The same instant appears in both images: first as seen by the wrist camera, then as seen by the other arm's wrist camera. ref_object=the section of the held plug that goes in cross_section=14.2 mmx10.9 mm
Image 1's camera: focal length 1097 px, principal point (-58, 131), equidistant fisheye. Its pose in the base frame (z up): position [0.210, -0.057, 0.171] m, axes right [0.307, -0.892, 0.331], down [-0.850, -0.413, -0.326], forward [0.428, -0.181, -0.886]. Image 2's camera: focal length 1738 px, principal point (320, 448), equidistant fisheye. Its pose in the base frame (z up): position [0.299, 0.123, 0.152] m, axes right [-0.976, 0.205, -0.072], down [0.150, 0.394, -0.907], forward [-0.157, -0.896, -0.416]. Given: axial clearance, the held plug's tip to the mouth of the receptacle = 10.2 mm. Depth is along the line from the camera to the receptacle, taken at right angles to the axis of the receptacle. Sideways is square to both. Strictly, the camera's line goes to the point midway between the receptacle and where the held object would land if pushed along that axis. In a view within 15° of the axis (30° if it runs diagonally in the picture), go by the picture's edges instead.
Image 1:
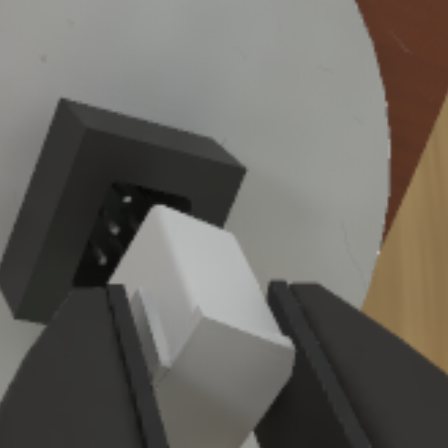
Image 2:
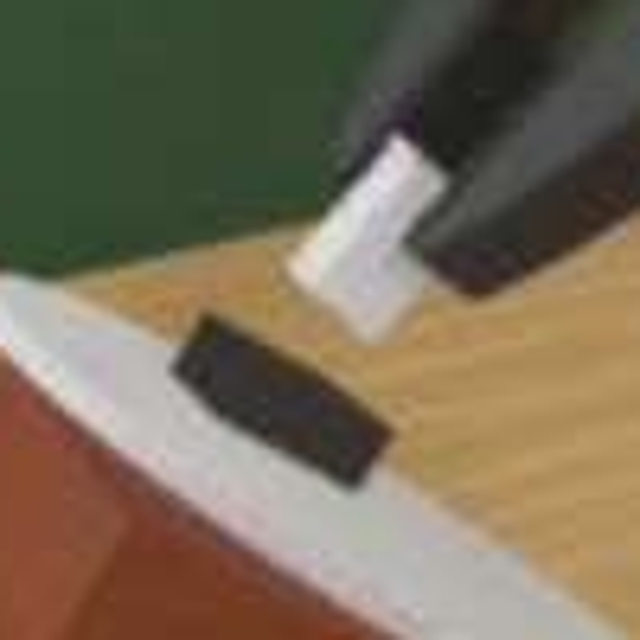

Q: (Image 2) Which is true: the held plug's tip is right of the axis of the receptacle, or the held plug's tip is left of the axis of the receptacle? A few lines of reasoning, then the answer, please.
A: Tip at (329, 304), receptacle at (300, 369)
Gap along the axis ≈ 10.2 mm
Pushed straight in, it lands at (292, 364)
Its miss has a component of 9.7 px left
Scale that way ≈ 6.93 px/mm
Offset = 9.7 / 6.93 = 1.4 mm
=> left
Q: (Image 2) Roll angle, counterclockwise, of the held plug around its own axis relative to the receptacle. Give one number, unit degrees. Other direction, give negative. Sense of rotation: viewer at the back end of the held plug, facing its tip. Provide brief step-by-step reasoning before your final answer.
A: Across its tip, its midline runs from (294, 276) to (364, 331)
Matched to the receptacle, that would run from (295, 278) to (362, 330)
So it's rolled about 6° clockwise
=> -6
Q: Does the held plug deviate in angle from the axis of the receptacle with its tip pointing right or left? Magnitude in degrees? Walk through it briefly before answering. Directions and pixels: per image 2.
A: Tip at (329, 304)
20 mm back along its center line: (422, 200)
If it were straight, that would be at (403, 186)
The difference has a component of 22.7 px right
At about 7.0 px/mm, that's 22.7 / 7.0 = 3.2 mm
Its back end leans asin(3.2 / 20) = 9° that way, so its tip points left
=> left, 9°
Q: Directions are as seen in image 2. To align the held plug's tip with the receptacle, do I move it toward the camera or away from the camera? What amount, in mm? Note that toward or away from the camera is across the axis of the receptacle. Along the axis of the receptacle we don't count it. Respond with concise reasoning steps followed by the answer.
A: Image 2: tip at (329, 304), receptacle at (300, 369)
Image 1: tip at (166, 269), receptacle at (132, 244)
Let g be the gap along the axis, d the offset away from image 2's camera, and s the offset to the right in image 2
s ≈ -1.4 mm
In image 2 it looks 10.1 mm out along the axis: 1.0 g + 0.07 d = 10.1
In image 1 it looks 4.6 mm out along the axis: 0.54 g + 0.84 d + 0.08 s = 4.6
Solving: g = 10.2 mm, d = -0.9 mm
=> away, 0.9 mm
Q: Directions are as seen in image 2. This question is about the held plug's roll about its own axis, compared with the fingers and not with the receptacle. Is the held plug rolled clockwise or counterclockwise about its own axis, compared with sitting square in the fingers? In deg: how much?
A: clockwise, 24°
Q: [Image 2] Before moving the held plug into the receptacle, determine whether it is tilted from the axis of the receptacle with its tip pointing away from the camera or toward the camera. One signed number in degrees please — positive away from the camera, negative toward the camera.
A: 5
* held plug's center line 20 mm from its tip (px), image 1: (202, 372)
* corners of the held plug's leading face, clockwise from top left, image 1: (154, 200), (238, 235), (177, 334), (95, 303)
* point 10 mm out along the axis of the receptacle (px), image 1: (161, 282)
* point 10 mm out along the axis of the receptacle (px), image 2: (337, 310)
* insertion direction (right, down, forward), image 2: [-0.53, 0.84, 0.10]
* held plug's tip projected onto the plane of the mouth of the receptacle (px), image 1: (136, 231)
